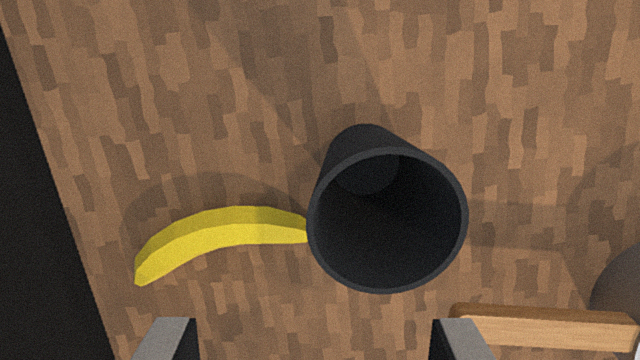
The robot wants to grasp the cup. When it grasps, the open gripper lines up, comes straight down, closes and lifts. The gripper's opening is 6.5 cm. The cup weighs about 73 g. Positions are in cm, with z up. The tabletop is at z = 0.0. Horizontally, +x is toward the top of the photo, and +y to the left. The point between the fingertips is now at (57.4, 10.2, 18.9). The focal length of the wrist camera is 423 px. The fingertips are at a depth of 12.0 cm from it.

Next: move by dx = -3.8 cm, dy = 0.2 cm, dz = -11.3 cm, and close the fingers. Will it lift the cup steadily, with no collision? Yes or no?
No
